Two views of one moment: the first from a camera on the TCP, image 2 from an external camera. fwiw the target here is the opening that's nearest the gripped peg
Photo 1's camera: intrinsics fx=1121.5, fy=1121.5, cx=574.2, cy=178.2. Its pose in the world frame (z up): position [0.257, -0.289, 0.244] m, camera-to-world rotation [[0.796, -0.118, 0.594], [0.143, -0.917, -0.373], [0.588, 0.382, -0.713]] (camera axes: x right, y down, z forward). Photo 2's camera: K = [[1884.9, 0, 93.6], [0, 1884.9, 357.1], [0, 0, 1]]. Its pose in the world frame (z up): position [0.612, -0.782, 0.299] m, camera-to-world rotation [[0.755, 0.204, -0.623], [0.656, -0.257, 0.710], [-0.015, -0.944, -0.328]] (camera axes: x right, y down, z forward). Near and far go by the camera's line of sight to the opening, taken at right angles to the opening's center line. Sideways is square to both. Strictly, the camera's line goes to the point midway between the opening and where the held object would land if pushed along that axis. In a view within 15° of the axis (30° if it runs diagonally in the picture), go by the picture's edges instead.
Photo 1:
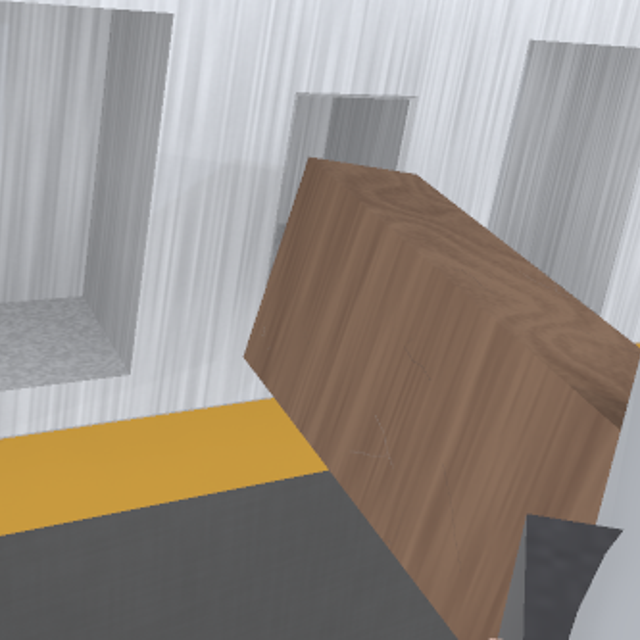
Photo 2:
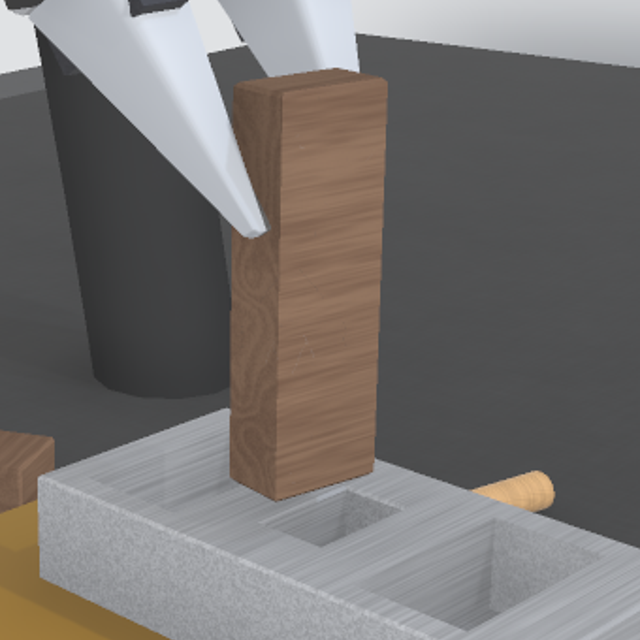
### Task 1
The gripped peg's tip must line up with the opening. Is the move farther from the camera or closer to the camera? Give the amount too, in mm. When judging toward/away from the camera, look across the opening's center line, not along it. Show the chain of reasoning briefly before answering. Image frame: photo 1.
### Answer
Photo 1: tip at [328, 260], opening at [341, 197]
Photo 2: tip at [301, 478], opening at [333, 514]
Let g be the gap along the axis, d the offset away from photo 1's camera, and s the offset downward in photo 1
s ≈ 9.2 mm
In photo 1 it looks 5.5 mm out along the axis: 0.58 g + 0.81 d - 0.03 s = 5.5
In photo 2 it looks 10.0 mm out along the axis: 0.91 g - 0.4 d - 0.07 s = 10.0
Solving: g = 11.3 mm, d = -0.9 mm
Final answer: Farther, 0.9 mm

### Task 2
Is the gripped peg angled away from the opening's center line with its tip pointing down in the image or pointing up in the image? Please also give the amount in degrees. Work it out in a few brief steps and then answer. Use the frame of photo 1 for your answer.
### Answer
Tip at [328, 260]
50 mm back along its center line: [489, 422]
If it were straight, that would be at [489, 422]
The difference has a component of 0.0 px up in the image
At about 7.63 px/mm, that's 0.0 / 7.63 = 0.0 mm
Its rear end leans asin(0.0 / 50) = 0° that way
Final answer: 0 degrees

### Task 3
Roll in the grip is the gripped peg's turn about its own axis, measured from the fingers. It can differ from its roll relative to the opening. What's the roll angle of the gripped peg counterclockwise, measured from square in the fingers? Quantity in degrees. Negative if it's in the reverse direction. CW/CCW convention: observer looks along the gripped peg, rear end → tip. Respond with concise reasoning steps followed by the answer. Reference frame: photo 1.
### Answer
Across its tip, its midline runs from [298, 348] to [358, 169]
Square in the fingers, that would run from [314, 347] to [342, 168]
So it's rolled about 11° clockwise
Final answer: -11

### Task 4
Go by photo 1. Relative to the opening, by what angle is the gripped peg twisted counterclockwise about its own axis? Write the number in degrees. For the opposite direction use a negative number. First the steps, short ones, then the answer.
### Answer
Across its tip, its midline runs from [298, 348] to [358, 169]
Matched to the opening, that would run from [312, 348] to [344, 168]
So it's rolled about 9° clockwise
Final answer: -9

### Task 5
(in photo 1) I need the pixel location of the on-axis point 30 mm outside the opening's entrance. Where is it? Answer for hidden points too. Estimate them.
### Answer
[425, 273]

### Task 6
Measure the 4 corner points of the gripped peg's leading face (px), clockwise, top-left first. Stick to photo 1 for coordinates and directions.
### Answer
[309, 162], [404, 177], [344, 350], [249, 347]

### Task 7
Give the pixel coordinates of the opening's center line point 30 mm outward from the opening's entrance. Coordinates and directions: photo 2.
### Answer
[336, 415]

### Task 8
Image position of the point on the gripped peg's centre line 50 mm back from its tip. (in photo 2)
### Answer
[305, 308]

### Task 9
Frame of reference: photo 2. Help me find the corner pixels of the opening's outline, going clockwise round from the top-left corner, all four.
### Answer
[262, 522], [346, 486], [403, 507], [320, 545]

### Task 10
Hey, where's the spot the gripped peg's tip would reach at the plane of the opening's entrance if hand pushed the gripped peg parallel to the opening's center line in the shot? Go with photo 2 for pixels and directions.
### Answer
[300, 514]

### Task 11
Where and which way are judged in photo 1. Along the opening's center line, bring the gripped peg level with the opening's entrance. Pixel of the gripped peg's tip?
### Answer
[300, 232]
